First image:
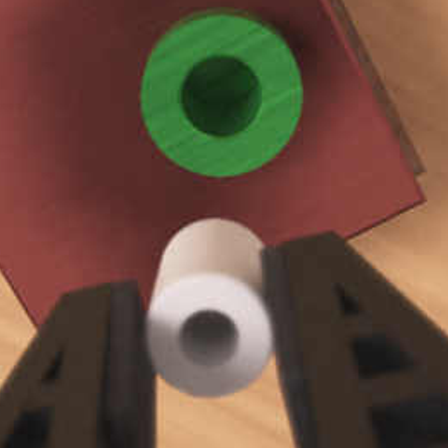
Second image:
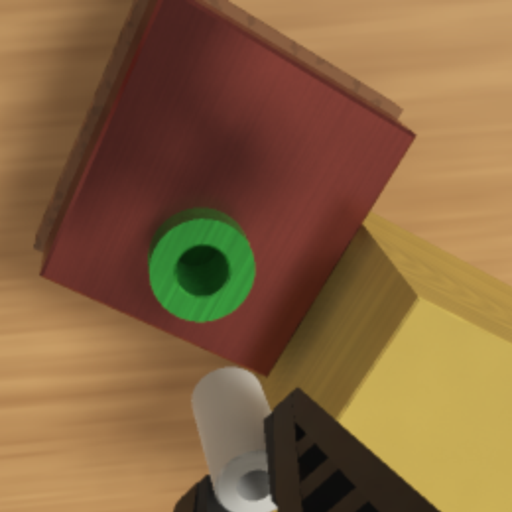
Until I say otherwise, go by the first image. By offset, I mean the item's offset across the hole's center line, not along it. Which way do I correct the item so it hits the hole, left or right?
right

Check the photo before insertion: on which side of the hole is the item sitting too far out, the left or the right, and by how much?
The left, 0.6 mm

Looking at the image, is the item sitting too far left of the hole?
Yes

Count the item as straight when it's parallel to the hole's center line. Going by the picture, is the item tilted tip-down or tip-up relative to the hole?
tip-down

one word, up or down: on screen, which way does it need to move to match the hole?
up

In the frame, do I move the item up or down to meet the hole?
up
